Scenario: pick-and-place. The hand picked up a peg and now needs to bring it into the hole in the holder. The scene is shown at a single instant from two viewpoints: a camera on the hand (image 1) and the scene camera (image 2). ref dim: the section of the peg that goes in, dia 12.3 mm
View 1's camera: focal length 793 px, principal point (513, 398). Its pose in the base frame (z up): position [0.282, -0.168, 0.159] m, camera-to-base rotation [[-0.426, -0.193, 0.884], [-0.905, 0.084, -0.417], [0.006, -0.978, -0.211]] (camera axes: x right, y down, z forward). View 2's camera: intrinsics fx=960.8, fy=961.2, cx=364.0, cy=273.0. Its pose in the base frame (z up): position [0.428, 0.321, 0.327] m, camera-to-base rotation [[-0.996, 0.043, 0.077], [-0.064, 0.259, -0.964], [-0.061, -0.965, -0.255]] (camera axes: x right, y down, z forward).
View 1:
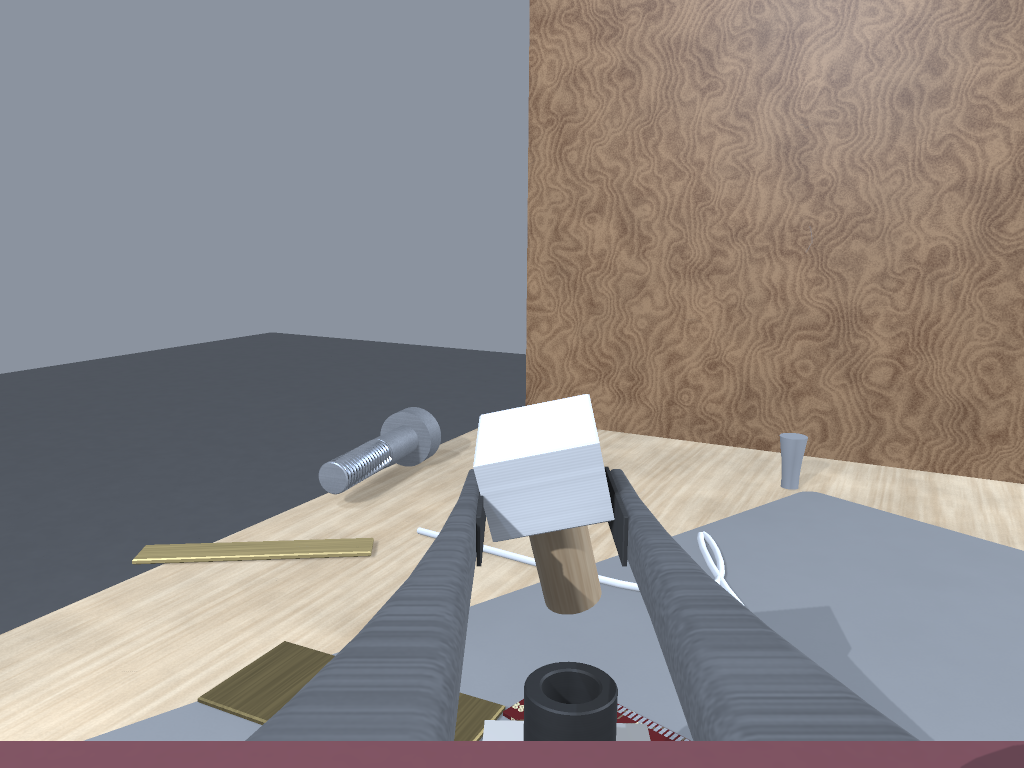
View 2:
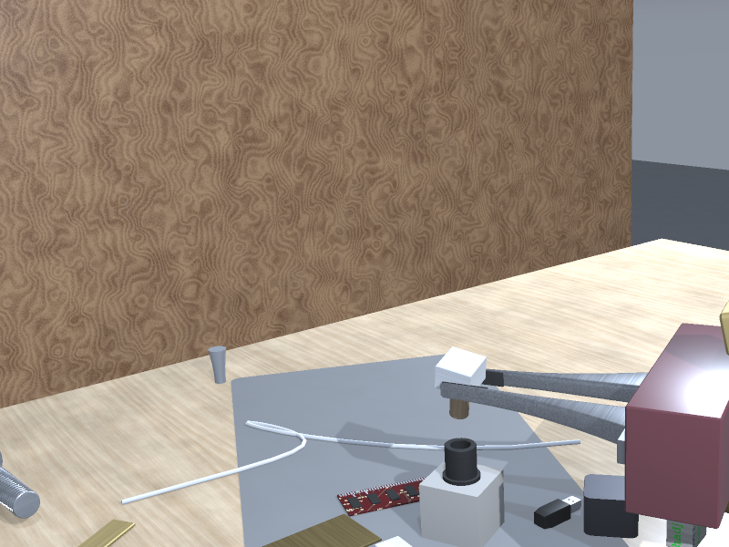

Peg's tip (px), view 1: (573, 596)
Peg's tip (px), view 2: (459, 413)
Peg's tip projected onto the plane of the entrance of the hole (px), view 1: (570, 685)
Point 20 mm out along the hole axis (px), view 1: (572, 602)
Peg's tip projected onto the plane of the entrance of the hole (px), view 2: (460, 444)
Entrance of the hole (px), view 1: (570, 685)
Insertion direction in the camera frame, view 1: [-0.01, 0.98, 0.21]
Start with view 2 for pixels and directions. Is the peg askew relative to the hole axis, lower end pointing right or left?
Left
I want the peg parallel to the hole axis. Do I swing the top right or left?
Left
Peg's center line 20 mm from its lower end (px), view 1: (555, 516)
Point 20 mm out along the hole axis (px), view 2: (459, 415)
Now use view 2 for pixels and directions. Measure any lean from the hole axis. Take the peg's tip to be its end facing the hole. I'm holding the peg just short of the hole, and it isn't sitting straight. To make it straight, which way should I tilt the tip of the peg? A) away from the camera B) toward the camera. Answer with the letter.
B
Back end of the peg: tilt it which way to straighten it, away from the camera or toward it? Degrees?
Away from the camera, 16°
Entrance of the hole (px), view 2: (460, 444)
